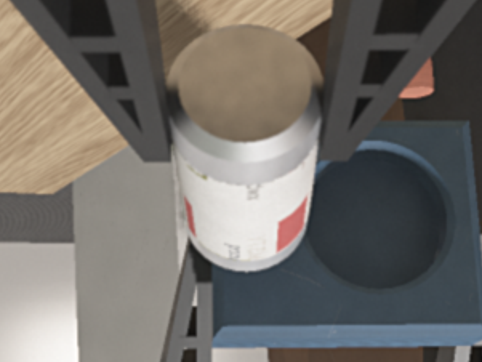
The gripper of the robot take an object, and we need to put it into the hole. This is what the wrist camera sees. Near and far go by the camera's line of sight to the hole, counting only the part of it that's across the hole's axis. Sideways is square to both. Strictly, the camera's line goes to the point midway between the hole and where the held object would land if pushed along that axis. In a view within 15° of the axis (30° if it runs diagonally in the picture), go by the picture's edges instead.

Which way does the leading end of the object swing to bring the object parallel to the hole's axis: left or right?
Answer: left
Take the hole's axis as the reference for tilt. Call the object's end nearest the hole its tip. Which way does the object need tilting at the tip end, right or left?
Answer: Left
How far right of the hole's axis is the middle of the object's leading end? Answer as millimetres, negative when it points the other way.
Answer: -23.0
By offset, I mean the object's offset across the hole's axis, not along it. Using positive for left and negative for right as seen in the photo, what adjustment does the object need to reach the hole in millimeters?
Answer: -23.0 mm
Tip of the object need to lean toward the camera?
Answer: No
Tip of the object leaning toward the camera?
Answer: Yes
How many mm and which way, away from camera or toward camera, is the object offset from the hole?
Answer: 11.8 mm toward the camera.
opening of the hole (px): [376, 215]
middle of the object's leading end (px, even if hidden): [246, 216]
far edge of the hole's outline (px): [400, 152]
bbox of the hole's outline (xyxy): [304, 147, 448, 287]
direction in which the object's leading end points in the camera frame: [0.01, 0.46, 0.89]
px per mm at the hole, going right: 5.2
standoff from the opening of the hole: 6.7 mm
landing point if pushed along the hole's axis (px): [244, 225]
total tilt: 8 degrees
